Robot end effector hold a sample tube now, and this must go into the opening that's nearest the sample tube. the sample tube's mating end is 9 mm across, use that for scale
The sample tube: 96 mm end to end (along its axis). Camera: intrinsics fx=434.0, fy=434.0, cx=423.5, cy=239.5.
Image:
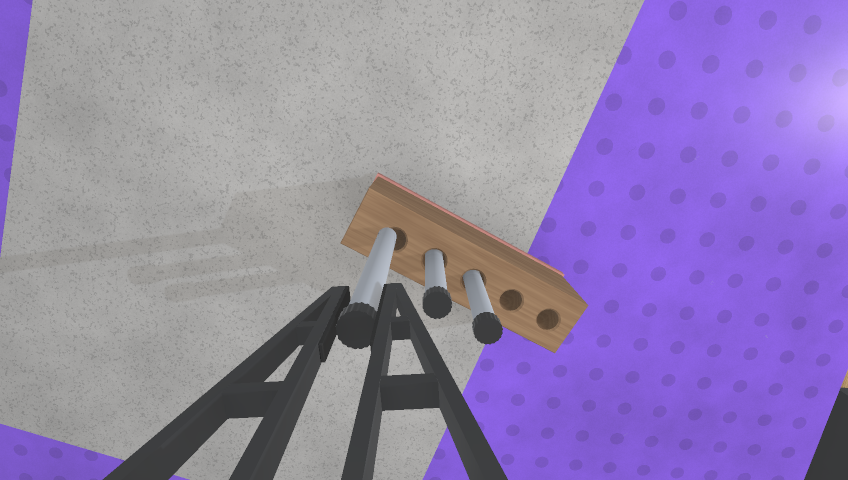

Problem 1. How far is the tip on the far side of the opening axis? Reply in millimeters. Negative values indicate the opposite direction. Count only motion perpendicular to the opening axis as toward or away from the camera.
-2
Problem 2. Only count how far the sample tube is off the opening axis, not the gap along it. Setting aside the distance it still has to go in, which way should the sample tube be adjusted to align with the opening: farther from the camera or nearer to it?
Farther
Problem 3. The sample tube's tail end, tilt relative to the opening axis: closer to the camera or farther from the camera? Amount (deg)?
0 degrees
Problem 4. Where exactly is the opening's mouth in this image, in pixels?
(394, 240)
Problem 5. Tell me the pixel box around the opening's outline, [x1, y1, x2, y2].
[382, 228, 405, 251]
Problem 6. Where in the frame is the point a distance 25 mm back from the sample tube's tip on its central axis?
(382, 251)
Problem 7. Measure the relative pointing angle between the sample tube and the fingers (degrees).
0
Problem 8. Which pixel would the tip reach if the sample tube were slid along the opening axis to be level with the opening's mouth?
(387, 234)
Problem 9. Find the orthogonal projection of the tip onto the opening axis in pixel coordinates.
(393, 242)
